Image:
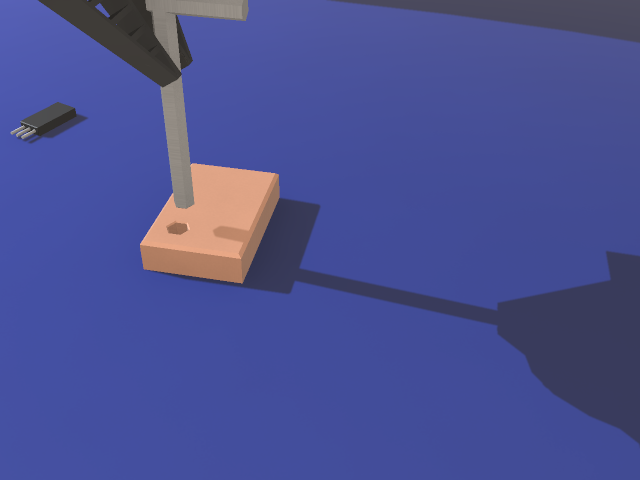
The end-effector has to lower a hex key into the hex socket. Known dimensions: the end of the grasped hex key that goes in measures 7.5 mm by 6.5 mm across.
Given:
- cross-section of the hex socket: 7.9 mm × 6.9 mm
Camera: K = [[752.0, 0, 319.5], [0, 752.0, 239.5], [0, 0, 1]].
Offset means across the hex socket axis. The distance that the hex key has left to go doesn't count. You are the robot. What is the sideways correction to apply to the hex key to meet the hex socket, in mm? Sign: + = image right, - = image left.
-3.2 mm
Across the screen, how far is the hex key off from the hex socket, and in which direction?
3.2 mm to the right
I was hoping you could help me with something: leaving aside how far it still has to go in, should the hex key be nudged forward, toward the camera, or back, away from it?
forward
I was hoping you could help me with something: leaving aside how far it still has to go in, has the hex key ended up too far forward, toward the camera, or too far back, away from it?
back
